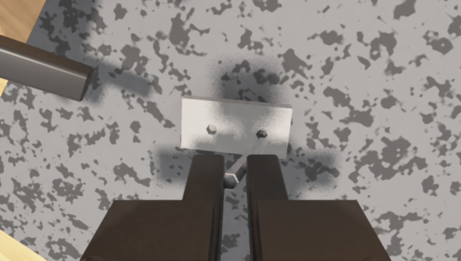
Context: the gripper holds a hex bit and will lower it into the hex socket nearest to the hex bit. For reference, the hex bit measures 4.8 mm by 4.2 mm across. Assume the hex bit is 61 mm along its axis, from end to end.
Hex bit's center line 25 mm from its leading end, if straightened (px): (261, 164)
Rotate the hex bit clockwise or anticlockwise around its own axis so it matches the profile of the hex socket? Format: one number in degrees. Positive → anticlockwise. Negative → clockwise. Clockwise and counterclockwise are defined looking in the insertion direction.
-4
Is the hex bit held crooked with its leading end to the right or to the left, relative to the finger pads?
Right
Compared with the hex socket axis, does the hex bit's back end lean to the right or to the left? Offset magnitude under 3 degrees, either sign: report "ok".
Left
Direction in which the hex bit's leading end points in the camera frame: [0.23, -0.12, 0.97]
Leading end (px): (262, 142)
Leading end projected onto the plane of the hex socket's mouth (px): (263, 134)
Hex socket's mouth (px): (261, 134)
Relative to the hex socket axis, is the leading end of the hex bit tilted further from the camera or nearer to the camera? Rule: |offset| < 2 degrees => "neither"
Further
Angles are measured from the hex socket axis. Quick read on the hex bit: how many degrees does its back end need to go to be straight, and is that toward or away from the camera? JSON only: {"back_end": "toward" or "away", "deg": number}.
{"back_end": "away", "deg": 9}
